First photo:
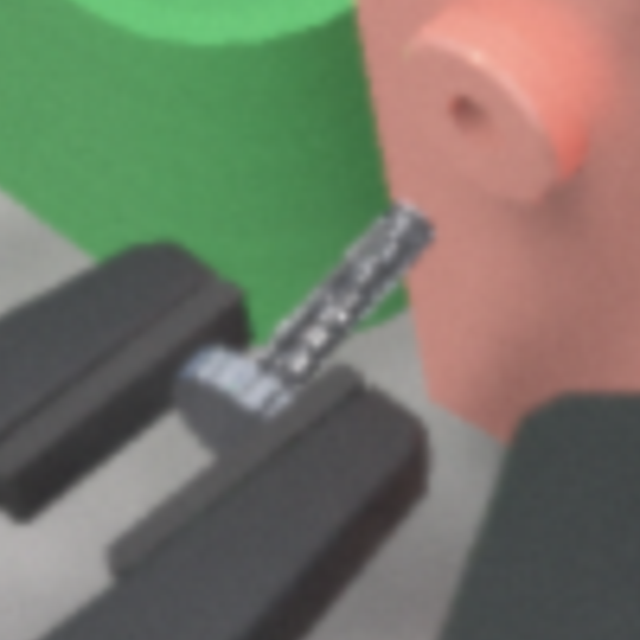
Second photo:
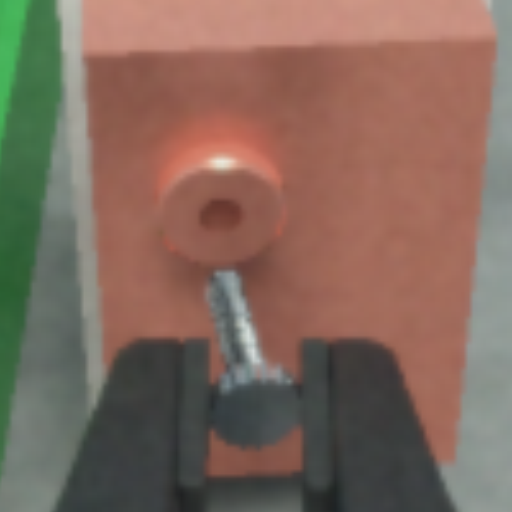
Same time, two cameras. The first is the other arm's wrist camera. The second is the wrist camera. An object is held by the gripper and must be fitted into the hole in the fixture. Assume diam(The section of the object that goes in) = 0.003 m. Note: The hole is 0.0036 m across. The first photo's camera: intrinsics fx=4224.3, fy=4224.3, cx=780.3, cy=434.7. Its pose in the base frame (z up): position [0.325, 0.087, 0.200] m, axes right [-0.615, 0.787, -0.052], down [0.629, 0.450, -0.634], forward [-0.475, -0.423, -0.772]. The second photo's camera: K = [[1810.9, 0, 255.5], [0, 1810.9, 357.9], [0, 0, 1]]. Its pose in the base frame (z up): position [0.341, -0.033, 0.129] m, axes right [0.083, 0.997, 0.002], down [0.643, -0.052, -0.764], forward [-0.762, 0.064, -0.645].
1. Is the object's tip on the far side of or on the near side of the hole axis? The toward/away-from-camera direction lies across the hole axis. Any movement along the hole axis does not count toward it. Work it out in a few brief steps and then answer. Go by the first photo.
The first photo: tip at [414, 221], hole at [475, 124]
The second photo: tip at [223, 284], hole at [221, 216]
Let g be the gap along the axis, d the offset away from the first photo's camera, and s the offset downward in the first photo
s ≈ 1.6 mm
In the first photo it looks 5.8 mm out along the axis: 0.88 g + 0.47 d = 5.8
In the second photo it looks -0.5 mm across the axis (right is positive): -0.64 d + 0.77 s = -0.5
Solving: g = 5.1 mm, d = 2.7 mm
So: far side
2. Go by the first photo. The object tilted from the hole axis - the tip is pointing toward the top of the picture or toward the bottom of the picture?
up
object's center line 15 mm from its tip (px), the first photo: [239, 414]
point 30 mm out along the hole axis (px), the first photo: [74, 490]
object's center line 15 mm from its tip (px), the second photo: [254, 405]
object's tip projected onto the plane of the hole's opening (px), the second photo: [218, 246]
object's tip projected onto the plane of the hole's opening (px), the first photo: [478, 162]
